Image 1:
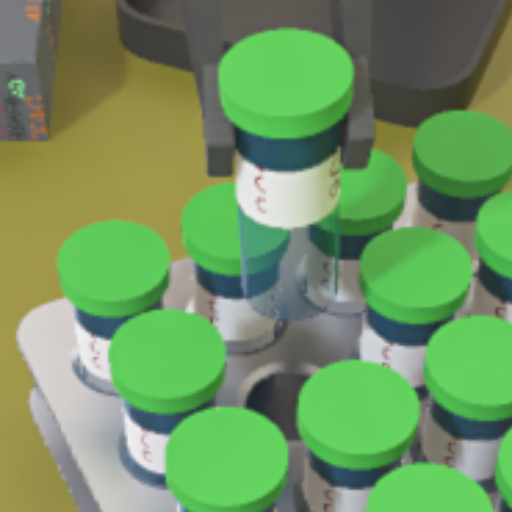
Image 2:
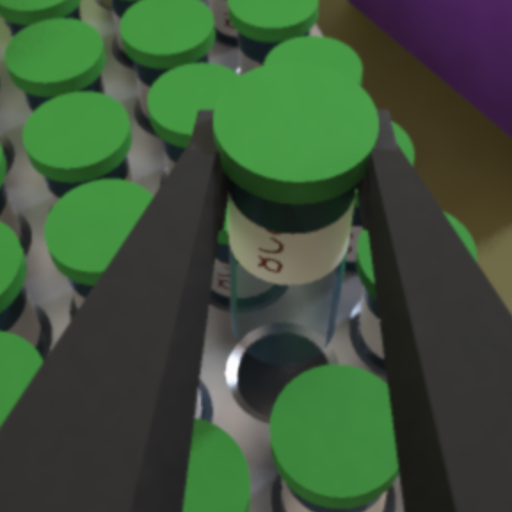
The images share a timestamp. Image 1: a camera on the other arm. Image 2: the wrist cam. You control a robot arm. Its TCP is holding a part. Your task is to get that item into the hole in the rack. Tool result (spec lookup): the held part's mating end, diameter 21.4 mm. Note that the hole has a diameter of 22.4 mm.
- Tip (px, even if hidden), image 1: (290, 288)
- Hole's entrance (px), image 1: (290, 402)
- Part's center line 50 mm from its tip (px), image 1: (286, 108)
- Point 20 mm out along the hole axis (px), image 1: (293, 346)
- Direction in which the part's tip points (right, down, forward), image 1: [0.03, 0.55, 0.83]
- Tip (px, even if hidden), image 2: (283, 319)
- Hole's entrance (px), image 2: (283, 371)
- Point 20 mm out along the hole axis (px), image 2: (282, 326)
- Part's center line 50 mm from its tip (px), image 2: (293, 155)
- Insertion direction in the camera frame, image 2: [0.00, 0.69, 0.73]
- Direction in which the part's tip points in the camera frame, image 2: [-0.04, 0.69, 0.73]
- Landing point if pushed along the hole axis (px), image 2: (284, 396)
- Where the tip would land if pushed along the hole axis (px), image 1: (287, 383)

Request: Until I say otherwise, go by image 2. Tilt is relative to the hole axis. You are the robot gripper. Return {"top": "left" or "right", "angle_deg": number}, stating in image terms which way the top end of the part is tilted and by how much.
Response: {"top": "right", "angle_deg": 2}

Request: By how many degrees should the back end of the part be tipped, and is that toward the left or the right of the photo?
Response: 2°, toward the left.

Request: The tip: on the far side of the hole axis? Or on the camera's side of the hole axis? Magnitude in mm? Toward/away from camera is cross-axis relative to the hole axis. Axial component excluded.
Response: Camera's side, 6.2 mm

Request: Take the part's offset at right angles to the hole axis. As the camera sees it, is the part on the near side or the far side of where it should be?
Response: the near side
